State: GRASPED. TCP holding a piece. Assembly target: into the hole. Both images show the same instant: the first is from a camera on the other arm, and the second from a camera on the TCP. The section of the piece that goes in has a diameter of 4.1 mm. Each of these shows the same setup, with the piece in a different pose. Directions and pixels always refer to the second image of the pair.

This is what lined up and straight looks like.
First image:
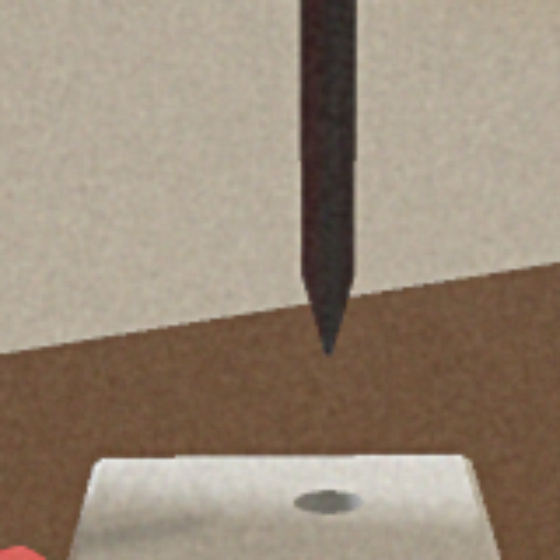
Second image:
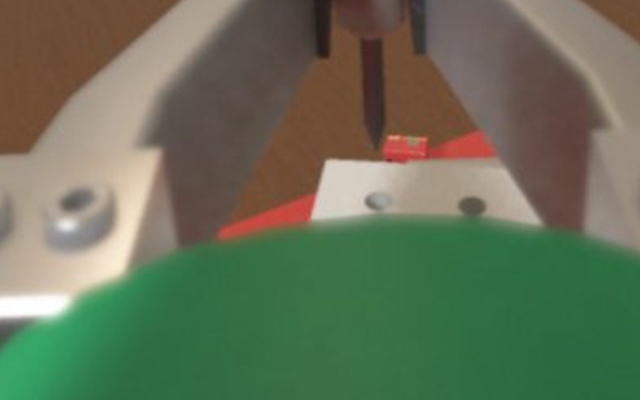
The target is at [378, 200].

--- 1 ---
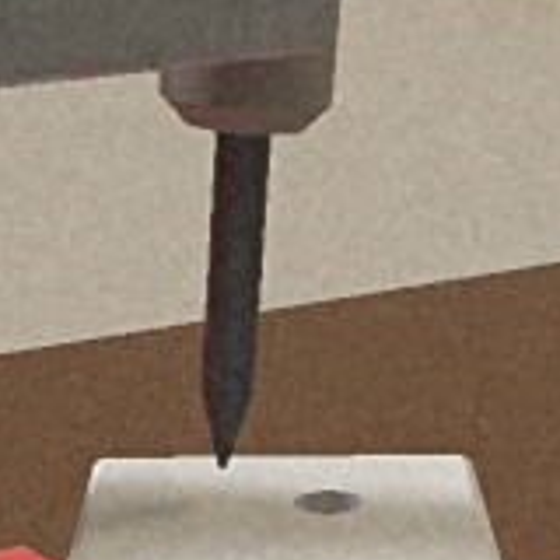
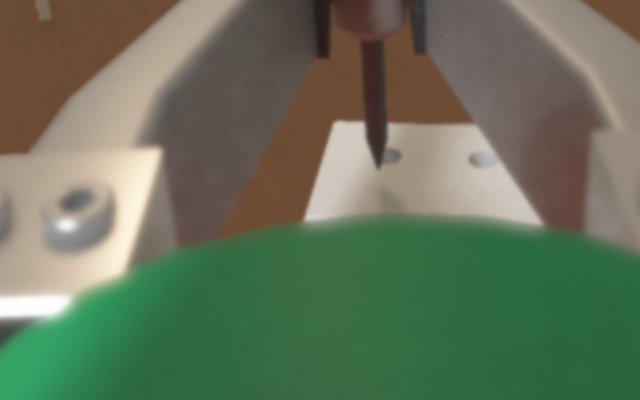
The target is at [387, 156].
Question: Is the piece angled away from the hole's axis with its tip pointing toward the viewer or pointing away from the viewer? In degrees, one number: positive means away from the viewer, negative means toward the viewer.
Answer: -5

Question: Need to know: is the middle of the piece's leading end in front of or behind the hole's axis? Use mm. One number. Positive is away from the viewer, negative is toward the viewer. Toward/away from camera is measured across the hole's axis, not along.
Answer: -8.1

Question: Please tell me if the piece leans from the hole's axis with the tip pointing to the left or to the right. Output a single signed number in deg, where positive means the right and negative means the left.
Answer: 0

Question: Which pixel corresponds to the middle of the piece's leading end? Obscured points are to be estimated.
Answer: [378, 169]

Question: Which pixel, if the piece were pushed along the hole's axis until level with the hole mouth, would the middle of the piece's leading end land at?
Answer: [379, 182]

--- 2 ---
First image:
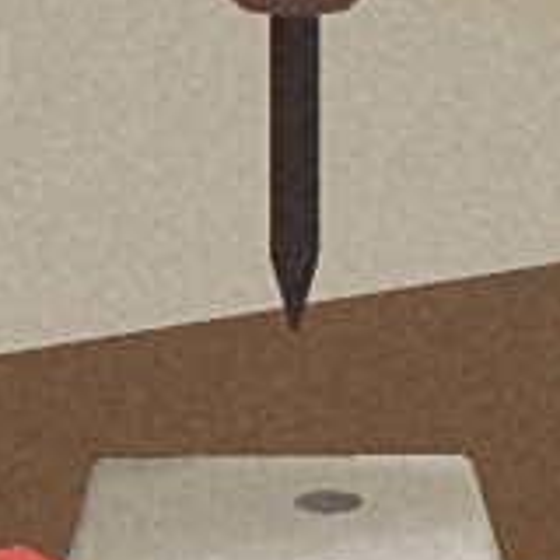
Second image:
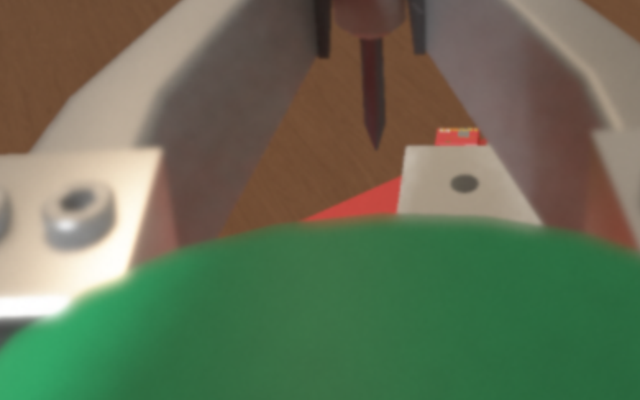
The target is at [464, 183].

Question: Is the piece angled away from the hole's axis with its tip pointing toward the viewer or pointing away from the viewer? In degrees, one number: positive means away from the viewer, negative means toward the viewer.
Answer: 0

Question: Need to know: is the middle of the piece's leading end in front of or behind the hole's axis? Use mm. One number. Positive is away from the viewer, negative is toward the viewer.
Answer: -0.3

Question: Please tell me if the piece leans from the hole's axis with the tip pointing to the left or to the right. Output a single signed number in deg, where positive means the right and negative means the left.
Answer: -4

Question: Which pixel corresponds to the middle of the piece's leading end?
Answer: [376, 149]

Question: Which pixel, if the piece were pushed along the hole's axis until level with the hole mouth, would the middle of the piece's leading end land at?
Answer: [381, 192]

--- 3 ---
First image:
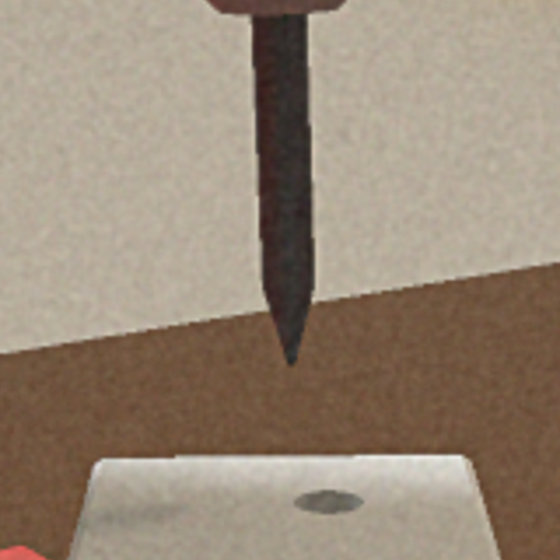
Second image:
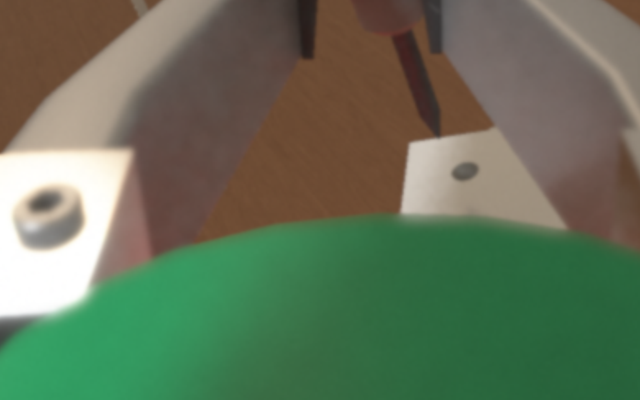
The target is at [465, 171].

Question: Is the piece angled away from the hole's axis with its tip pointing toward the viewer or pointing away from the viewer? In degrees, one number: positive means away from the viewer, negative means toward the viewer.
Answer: 1

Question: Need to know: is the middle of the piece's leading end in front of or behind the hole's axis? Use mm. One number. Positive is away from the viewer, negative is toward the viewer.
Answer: -2.2

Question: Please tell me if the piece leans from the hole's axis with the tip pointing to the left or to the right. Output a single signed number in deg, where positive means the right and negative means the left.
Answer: 1

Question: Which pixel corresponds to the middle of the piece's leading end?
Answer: [439, 138]

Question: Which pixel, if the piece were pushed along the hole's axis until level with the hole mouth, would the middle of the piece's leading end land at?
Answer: [453, 182]
